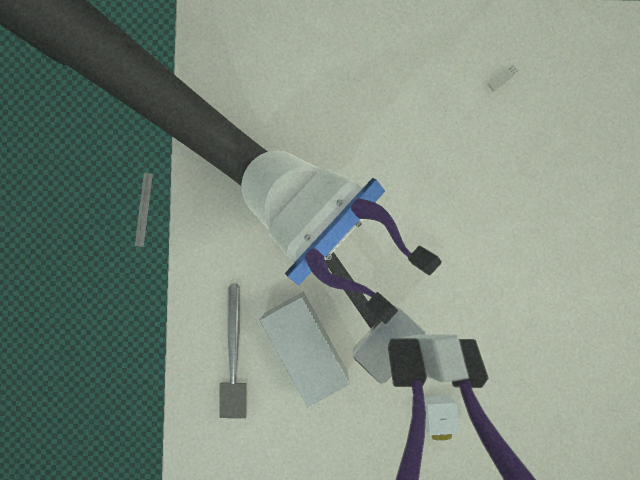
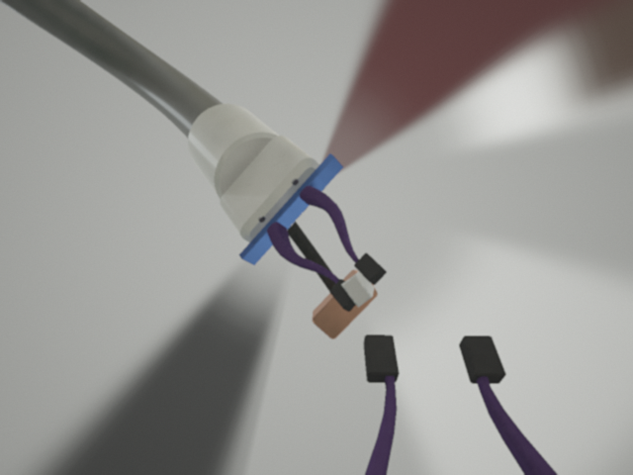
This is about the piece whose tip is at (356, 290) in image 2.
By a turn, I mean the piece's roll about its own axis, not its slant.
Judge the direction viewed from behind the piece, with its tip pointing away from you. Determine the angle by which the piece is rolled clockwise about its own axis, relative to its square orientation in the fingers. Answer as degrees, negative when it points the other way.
-10
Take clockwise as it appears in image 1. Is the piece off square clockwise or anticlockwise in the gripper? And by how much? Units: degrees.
10 degrees anticlockwise
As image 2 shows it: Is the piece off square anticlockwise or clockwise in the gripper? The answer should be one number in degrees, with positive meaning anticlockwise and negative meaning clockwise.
-10
